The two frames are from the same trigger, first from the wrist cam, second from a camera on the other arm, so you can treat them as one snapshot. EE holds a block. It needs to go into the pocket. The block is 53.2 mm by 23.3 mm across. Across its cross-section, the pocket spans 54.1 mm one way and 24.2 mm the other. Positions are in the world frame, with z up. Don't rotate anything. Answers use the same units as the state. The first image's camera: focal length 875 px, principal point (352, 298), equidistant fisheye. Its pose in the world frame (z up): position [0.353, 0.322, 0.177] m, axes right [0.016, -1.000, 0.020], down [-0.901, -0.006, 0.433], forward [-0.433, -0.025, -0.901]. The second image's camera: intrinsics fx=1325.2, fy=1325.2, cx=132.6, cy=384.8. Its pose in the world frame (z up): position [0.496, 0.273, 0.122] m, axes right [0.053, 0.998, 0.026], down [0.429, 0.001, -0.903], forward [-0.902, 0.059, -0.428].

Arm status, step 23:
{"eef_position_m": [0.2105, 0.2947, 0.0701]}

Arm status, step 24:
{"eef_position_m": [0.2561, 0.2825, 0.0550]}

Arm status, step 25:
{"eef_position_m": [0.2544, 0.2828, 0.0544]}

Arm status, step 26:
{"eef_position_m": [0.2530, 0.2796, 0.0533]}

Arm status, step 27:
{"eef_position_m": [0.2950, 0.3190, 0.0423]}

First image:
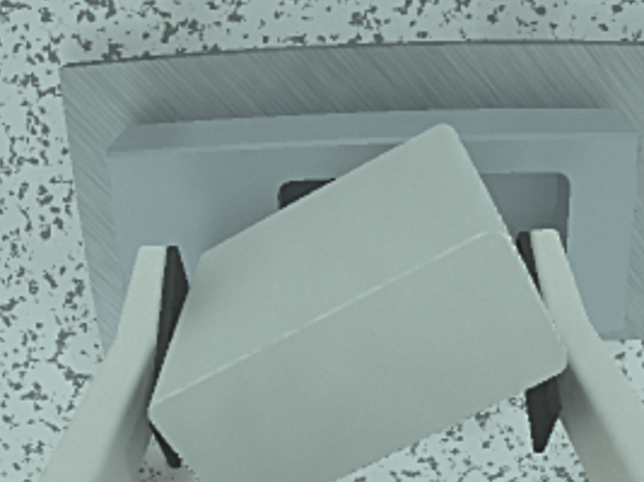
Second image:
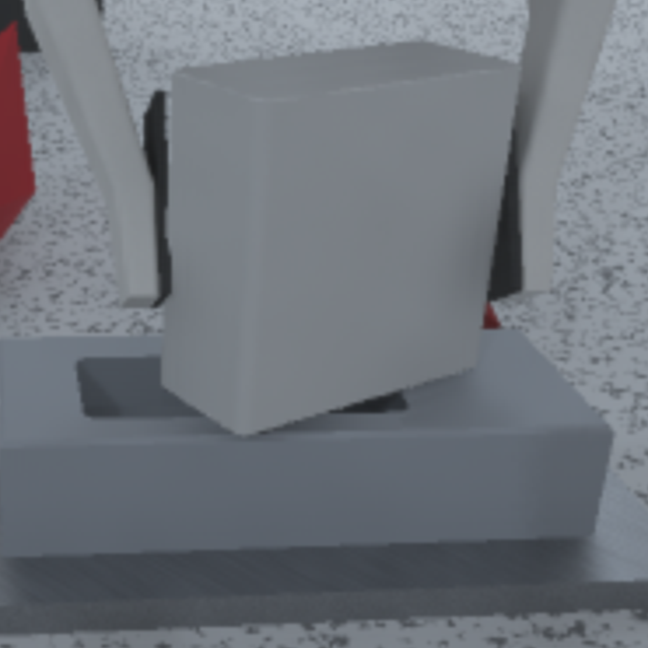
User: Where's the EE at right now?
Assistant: [0.2950, 0.3190, 0.0423]
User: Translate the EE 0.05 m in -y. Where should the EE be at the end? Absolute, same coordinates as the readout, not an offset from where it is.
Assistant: [0.2950, 0.2690, 0.0423]
